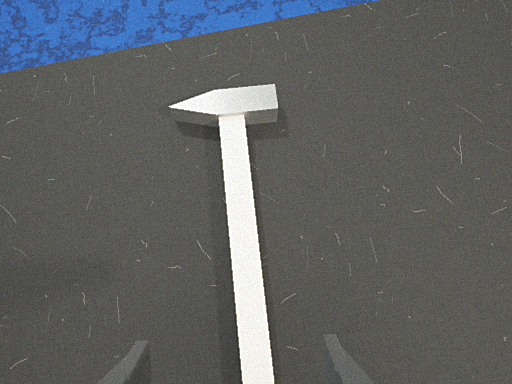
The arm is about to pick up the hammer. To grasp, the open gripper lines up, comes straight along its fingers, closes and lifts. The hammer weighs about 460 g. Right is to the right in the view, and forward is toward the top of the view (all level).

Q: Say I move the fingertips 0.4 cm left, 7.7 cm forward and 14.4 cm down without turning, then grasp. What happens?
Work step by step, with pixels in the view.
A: Open fingertips: [202, 239] and [285, 236]
Their height above the table: 1.0 cm
Way in: clear.
The fingers overlap it by 1.3 cm from their tips.
Width at the pads: 2.3 cm
Once gripped, the pads press on it head-on.
Weight: about 460 g
Center of mass: [235, 124]
That's more twist than the pads can resist.
Answer: It swings in the fingers, since they grip too far from its center of mass.
